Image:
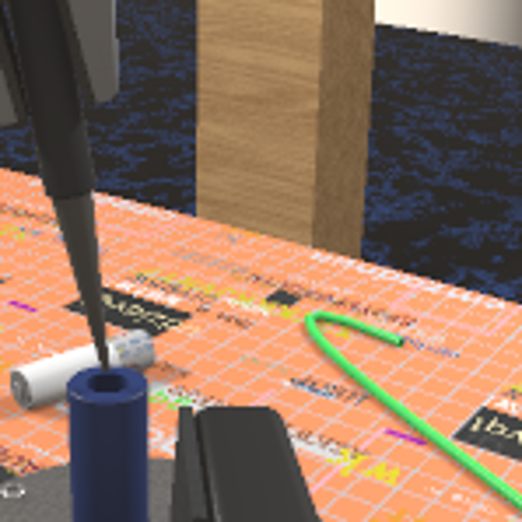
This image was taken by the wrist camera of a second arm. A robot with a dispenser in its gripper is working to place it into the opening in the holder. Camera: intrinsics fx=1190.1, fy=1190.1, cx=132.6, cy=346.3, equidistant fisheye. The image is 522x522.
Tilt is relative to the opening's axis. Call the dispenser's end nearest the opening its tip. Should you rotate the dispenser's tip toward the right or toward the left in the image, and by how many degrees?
Toward the left, 9°

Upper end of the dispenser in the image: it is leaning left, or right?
left

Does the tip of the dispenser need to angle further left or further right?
Further left

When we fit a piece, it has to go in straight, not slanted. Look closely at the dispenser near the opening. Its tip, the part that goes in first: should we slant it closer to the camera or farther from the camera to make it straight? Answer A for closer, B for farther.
B
